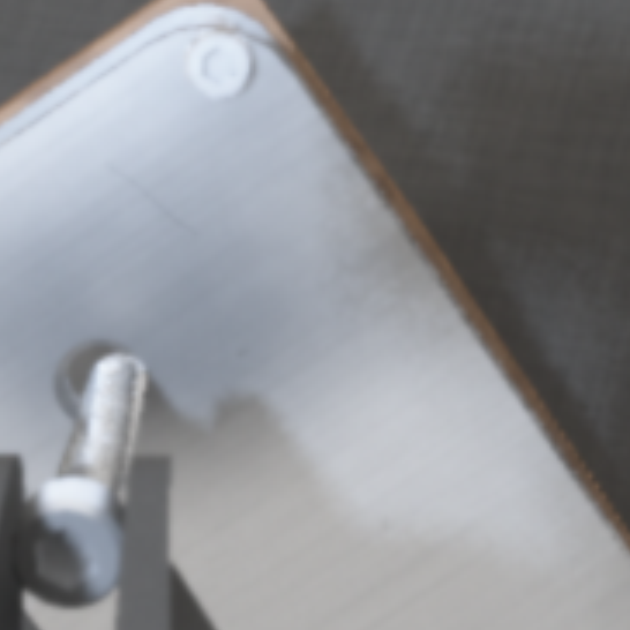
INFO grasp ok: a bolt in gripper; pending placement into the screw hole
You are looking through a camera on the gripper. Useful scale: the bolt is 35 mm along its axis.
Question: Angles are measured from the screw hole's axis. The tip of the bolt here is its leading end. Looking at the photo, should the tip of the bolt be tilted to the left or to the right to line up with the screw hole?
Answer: To the left.

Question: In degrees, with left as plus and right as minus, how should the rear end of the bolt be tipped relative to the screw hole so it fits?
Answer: -3°

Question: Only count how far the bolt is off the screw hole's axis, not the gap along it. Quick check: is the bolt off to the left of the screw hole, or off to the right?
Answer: It's off to the right.

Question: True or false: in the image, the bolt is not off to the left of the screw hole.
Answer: True

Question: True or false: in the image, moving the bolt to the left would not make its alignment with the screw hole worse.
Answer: True

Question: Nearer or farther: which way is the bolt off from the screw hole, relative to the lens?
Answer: Nearer
